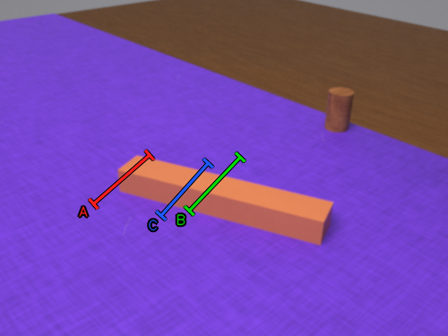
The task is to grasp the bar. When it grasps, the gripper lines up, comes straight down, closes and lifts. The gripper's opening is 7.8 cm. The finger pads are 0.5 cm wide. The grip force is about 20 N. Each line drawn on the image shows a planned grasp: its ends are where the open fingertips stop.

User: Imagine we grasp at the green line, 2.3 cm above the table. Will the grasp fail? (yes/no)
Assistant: yes
